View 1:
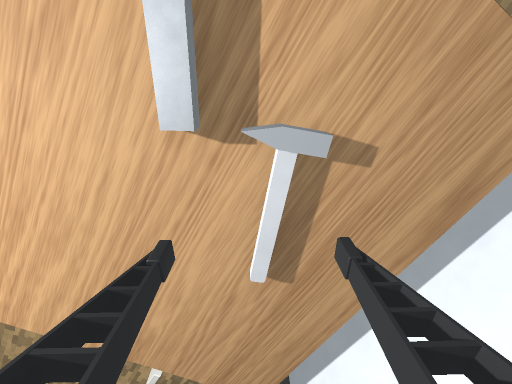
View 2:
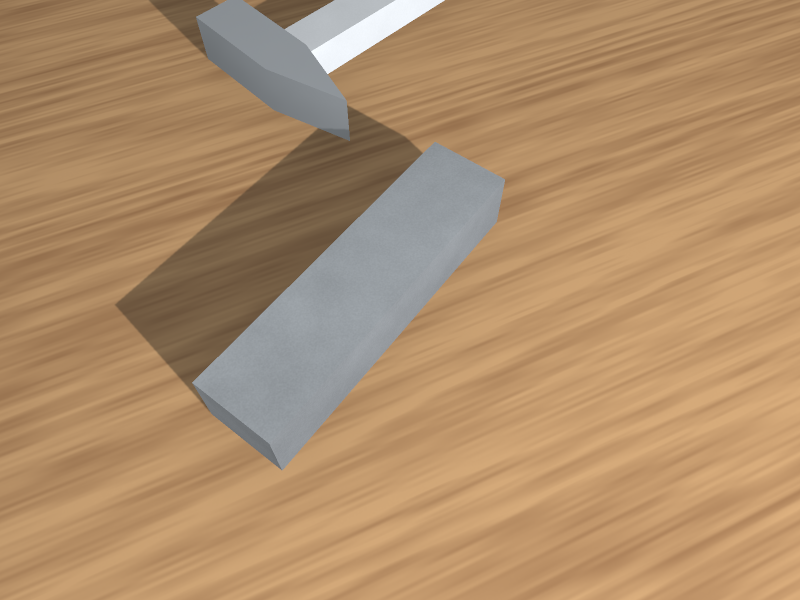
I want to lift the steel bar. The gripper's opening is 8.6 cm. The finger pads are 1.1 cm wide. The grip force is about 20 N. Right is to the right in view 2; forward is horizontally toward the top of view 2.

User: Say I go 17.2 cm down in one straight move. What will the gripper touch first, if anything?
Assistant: The hammer
